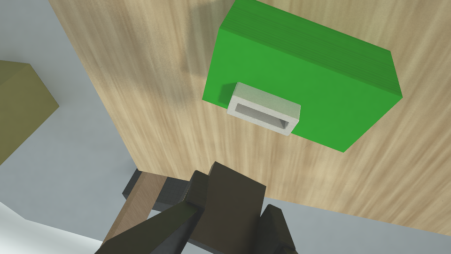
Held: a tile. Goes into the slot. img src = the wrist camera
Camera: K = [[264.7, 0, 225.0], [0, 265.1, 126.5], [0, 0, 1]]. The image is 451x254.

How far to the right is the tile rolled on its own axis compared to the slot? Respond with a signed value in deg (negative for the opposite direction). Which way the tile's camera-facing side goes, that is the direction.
8

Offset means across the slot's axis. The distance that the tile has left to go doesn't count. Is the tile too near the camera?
No

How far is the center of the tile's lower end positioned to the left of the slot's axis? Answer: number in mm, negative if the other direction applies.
3.4

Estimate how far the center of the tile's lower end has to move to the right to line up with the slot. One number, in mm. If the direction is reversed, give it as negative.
3.4

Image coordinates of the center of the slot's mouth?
[261, 116]

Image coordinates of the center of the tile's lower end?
[238, 175]

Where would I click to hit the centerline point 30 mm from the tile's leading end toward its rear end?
[221, 233]

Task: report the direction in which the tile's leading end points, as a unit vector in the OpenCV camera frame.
[0.28, -0.69, 0.67]

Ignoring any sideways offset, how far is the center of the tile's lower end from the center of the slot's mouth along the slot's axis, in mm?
34.3 mm

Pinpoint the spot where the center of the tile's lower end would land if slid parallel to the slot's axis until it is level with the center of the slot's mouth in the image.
[252, 126]

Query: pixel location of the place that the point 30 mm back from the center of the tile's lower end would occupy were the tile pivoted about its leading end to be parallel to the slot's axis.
[222, 234]
